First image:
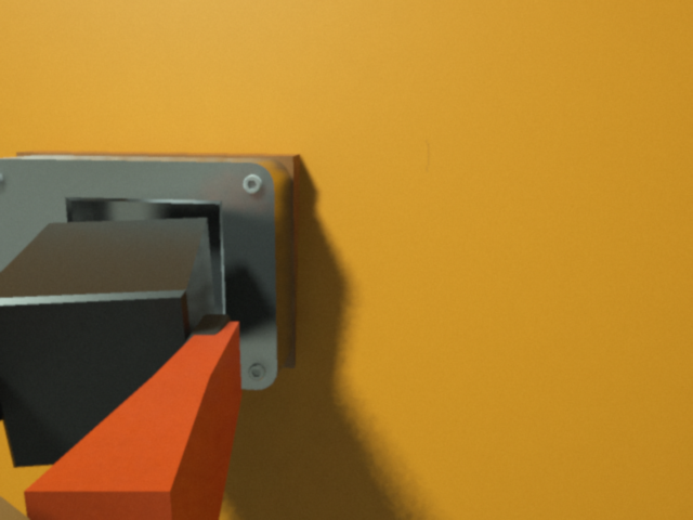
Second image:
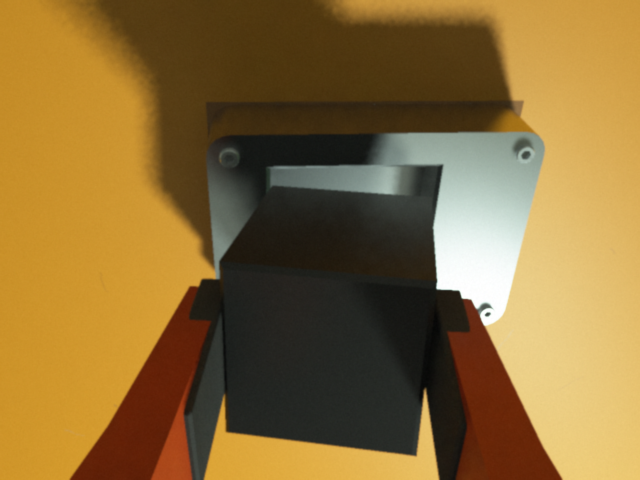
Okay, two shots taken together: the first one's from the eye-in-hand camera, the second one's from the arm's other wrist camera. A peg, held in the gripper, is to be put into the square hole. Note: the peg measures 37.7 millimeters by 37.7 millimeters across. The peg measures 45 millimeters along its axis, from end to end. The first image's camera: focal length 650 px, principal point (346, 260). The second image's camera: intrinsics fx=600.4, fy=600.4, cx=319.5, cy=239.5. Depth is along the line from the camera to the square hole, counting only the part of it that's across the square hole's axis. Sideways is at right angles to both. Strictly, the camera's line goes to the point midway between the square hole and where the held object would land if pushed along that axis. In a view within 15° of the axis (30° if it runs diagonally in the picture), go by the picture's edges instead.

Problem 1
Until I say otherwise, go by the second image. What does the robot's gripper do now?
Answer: Tilt the peg's rear end 11° right and 13° away from the camera, pivoting on its leading end. Move the peg 2.2 mm right. Then guide it straight in.
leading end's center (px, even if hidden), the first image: (139, 288)
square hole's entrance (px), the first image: (146, 279)
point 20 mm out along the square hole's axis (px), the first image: (111, 298)
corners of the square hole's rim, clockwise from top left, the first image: (68, 200), (218, 204), (223, 356), (80, 348)
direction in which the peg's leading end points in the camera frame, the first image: [-0.11, -0.37, 0.92]
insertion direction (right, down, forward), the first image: [0.14, -0.20, 0.97]
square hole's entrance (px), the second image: (350, 240)
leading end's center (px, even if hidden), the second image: (347, 261)
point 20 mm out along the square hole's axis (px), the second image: (362, 286)
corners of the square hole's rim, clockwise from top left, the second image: (270, 170), (439, 167), (418, 299), (272, 304)
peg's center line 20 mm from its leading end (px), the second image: (337, 299)
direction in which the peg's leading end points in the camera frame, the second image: [0.14, -0.39, 0.91]
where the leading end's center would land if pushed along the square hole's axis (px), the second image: (342, 240)
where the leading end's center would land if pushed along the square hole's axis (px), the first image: (154, 279)
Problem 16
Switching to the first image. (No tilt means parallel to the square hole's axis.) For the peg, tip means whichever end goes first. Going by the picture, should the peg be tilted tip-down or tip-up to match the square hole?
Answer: tip-down
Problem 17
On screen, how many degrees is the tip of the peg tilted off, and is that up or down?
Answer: 15°, up
